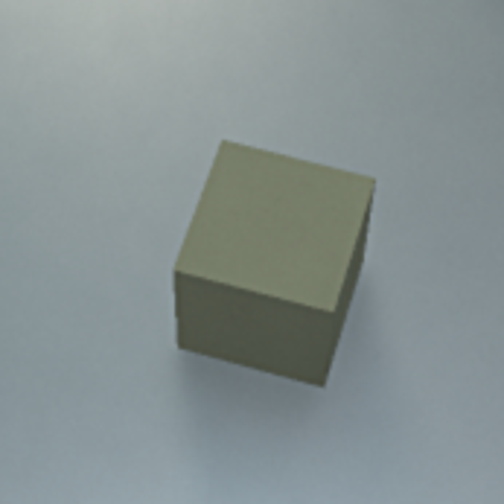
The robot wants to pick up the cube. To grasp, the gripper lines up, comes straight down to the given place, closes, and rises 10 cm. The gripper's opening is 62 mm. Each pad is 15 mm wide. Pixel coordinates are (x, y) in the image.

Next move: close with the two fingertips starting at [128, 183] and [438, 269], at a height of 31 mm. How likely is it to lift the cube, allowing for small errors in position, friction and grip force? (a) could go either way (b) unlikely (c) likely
a
